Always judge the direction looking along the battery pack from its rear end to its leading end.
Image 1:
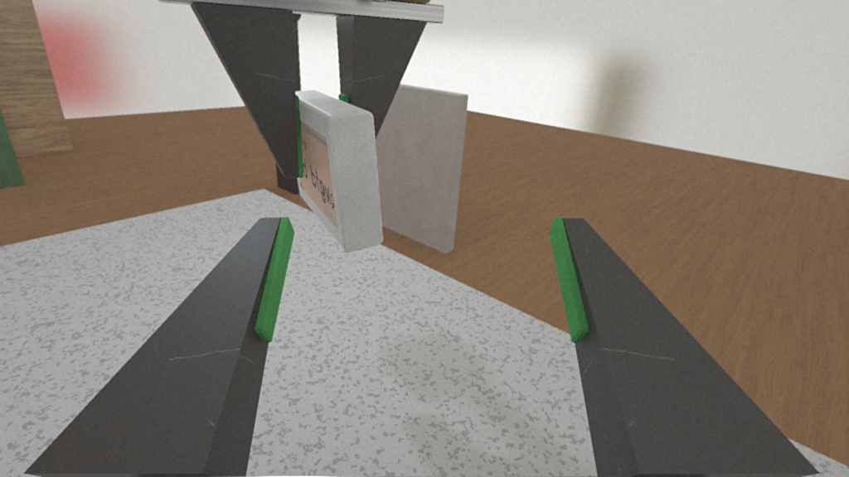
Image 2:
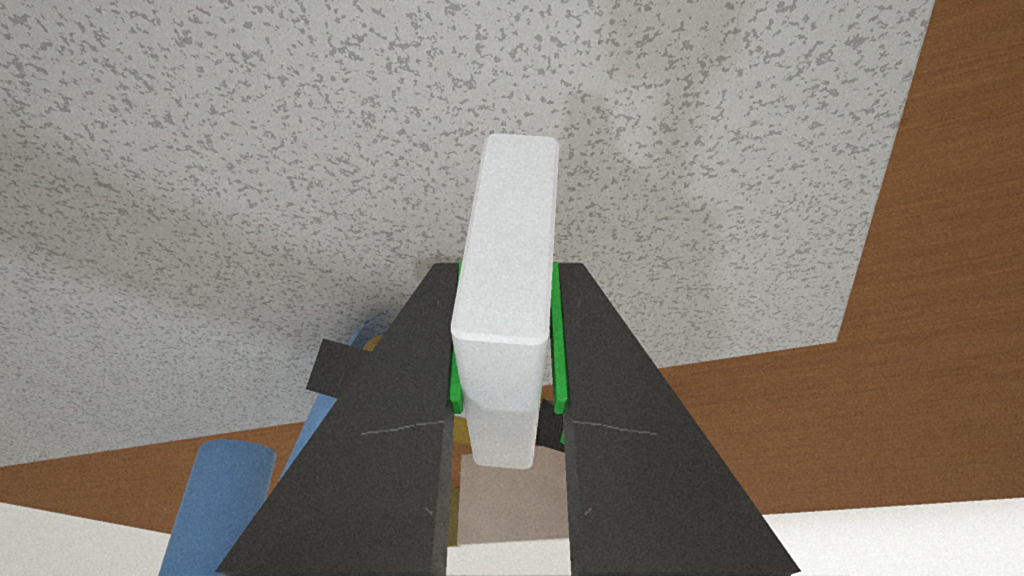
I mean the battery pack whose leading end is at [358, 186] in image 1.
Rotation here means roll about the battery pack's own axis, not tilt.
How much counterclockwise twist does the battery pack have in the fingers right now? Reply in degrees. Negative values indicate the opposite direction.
-5

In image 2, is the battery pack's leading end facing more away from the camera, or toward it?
Away
